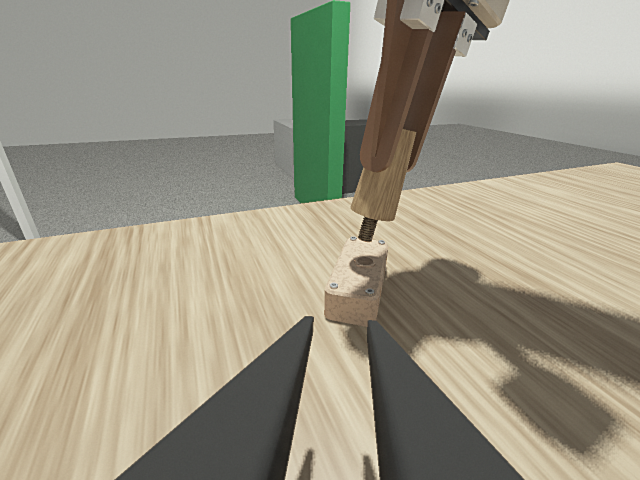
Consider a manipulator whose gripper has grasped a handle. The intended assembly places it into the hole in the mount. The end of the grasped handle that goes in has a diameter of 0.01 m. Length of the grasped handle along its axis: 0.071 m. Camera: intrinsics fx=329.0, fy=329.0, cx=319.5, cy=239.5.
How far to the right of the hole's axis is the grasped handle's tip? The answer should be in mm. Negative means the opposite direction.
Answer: -1
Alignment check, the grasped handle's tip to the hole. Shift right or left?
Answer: right
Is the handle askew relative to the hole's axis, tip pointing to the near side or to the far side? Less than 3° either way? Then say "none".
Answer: near side
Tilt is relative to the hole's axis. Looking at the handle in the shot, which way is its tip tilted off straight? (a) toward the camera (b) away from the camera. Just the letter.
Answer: a
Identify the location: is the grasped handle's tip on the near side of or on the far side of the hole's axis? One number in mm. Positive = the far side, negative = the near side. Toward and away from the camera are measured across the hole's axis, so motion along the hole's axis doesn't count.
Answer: -1
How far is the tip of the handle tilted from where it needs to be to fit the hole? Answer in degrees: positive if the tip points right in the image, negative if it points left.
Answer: -10.6°
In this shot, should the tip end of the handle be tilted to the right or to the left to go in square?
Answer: It should be tilted to the right.
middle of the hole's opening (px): (365, 260)
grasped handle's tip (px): (364, 239)
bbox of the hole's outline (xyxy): [357, 257, 373, 265]
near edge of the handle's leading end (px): (364, 241)
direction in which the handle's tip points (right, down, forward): [-0.22, 0.91, 0.36]
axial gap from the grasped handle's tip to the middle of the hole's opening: 17 mm
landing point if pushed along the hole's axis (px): (362, 261)
